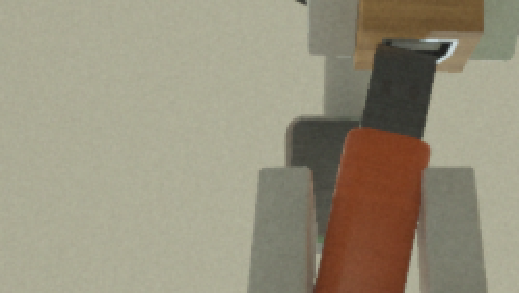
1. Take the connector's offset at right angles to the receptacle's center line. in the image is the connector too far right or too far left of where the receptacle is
too far left
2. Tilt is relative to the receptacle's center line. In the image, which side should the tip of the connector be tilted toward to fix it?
Left
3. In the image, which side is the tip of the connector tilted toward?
Right
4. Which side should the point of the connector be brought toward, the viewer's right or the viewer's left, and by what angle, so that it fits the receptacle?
The viewer's left, 11°
